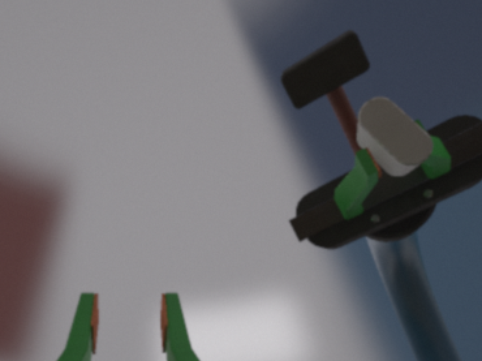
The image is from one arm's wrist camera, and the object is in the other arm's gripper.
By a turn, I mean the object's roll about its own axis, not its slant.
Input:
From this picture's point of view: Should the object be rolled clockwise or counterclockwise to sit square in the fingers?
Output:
clockwise

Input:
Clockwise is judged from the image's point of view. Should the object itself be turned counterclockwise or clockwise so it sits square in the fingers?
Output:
clockwise
